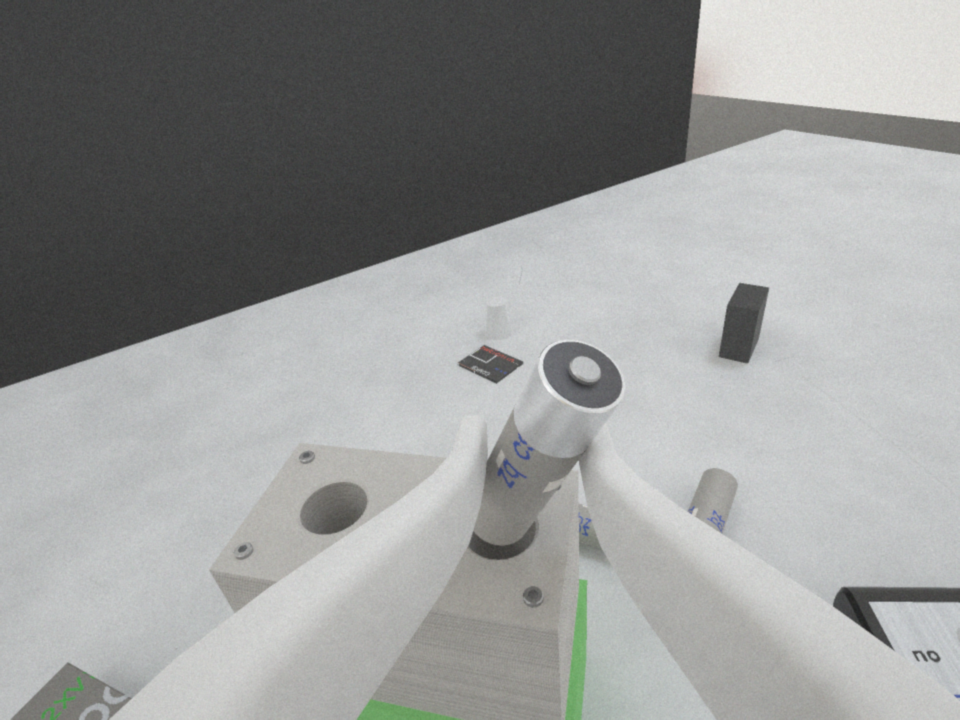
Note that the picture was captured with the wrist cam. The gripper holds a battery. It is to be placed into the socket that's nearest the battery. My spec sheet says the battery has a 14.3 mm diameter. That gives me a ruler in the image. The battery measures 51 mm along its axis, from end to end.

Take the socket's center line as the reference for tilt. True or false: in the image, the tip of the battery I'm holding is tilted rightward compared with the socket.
False
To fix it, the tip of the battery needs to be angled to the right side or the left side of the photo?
It needs to be angled to the right side.
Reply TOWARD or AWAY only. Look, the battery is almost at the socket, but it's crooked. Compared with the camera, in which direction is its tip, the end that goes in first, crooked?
AWAY
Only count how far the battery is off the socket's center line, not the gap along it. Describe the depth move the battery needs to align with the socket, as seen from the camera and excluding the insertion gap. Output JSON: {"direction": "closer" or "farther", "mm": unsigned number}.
{"direction": "farther", "mm": 0.7}
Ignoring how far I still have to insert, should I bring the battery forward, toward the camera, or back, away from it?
I should bring it back.
